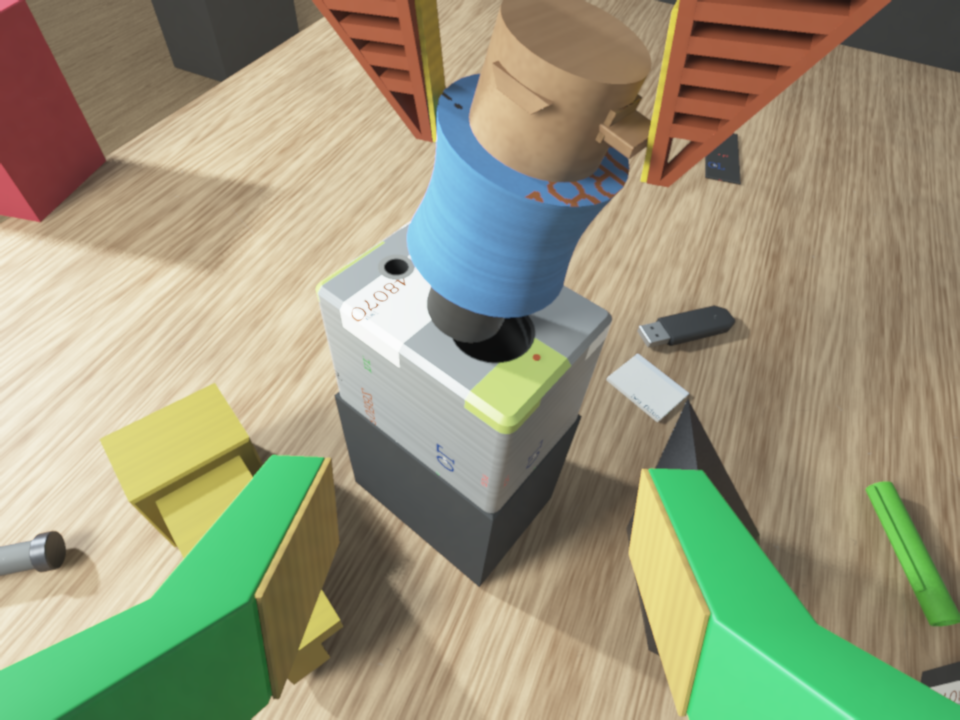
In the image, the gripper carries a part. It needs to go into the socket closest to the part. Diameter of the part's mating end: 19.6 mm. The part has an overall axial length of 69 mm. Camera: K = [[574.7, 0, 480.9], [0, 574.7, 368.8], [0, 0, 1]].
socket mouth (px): (492, 329)
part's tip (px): (464, 311)
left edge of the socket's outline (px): (453, 326)
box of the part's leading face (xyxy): [427, 282, 499, 342]
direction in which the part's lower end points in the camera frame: [-0.28, 0.53, 0.80]
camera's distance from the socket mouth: 14.5 cm
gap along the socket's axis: 3.3 mm
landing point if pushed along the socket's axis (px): (463, 320)

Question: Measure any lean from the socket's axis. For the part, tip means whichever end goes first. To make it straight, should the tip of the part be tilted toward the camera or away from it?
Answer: The tip should be tilted 3° toward the camera.

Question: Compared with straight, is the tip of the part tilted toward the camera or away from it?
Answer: The tip is tilted 3° away from the camera.

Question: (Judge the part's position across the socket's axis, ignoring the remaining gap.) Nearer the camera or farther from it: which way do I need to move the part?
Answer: Nearer the camera.

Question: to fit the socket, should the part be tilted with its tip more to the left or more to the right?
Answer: right

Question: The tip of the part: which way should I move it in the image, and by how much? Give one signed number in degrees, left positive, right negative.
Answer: -12°
